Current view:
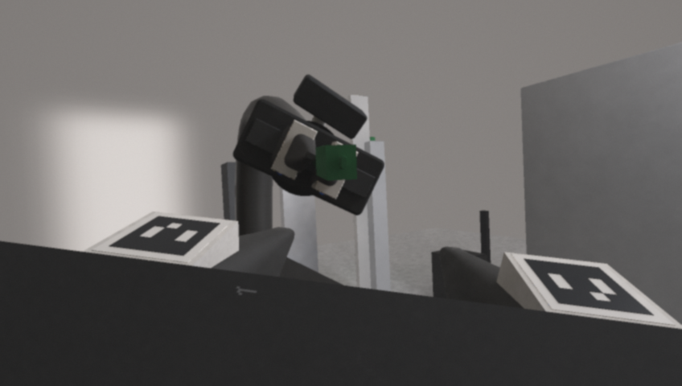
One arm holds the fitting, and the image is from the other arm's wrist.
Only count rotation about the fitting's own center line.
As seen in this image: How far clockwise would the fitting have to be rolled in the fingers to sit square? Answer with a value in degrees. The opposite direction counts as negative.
+28.0

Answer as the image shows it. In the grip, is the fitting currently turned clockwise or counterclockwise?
counterclockwise
